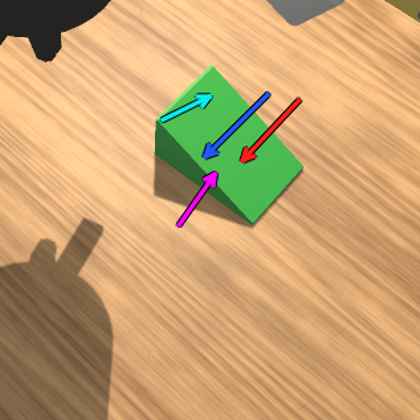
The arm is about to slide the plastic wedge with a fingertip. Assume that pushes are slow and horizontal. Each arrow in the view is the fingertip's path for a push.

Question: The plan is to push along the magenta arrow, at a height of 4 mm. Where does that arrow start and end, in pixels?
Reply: From (179, 225) to (215, 173)

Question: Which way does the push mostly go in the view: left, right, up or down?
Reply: up

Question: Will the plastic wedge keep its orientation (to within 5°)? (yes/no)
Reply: no
